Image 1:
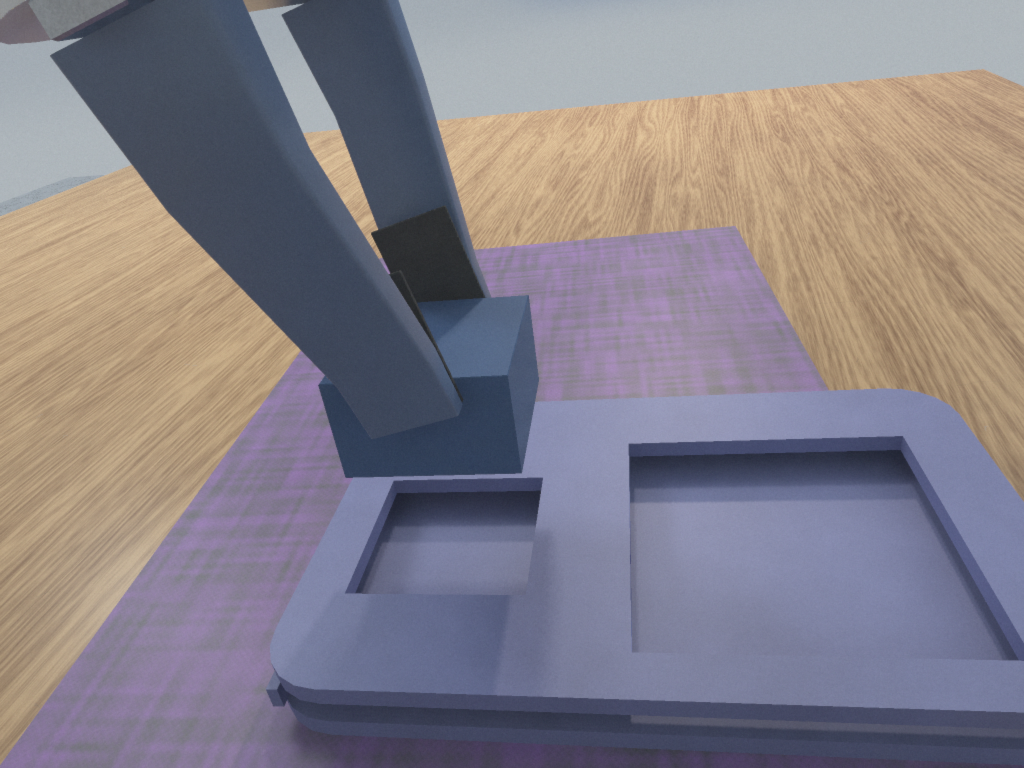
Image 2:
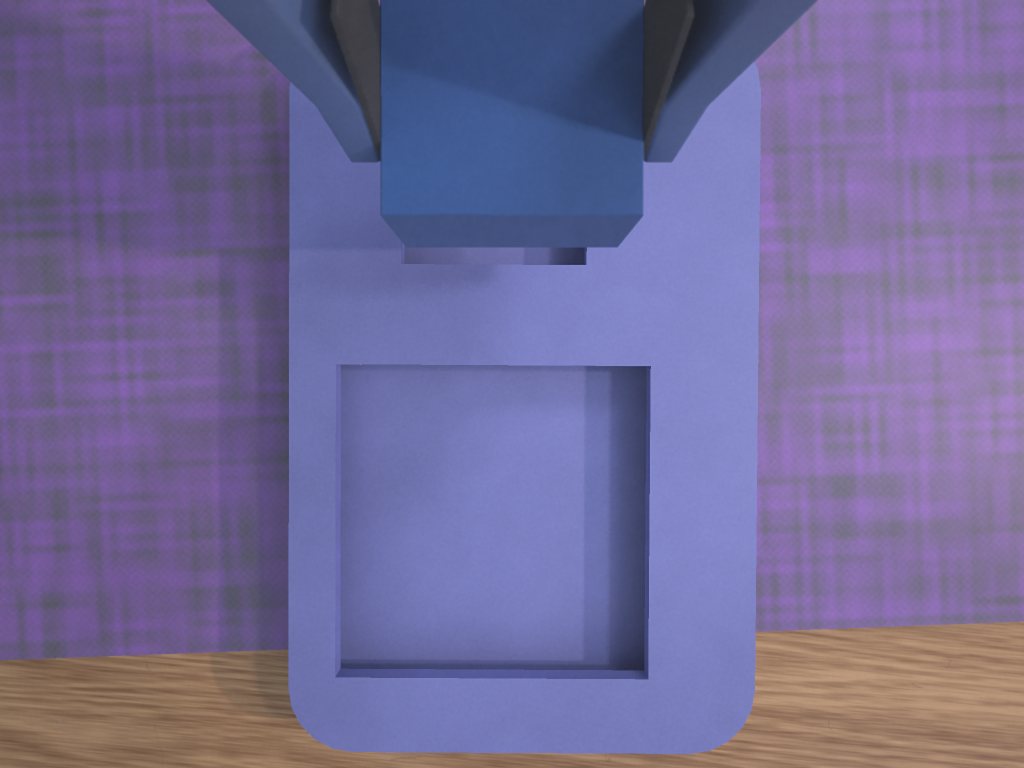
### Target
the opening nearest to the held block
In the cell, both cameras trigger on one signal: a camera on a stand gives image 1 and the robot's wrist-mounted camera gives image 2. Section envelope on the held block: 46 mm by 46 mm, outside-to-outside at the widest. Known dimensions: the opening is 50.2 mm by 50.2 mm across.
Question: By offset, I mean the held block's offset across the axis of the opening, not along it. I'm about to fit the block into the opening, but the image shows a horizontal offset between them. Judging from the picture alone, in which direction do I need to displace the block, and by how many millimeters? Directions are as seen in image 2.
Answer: Left, 4.6 mm.
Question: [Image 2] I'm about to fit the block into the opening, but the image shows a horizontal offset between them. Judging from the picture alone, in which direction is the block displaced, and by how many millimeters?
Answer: Right, 4.6 mm.
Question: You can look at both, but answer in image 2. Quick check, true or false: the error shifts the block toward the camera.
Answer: True
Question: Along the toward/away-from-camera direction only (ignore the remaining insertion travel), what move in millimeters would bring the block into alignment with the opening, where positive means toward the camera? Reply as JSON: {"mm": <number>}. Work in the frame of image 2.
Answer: {"mm": -4.5}
